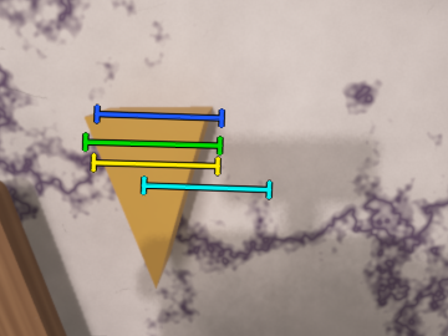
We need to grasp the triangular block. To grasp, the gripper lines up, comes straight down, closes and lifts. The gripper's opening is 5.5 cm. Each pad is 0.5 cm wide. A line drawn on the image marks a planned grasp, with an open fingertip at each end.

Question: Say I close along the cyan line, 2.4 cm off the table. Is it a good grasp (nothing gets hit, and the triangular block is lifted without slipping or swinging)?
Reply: No
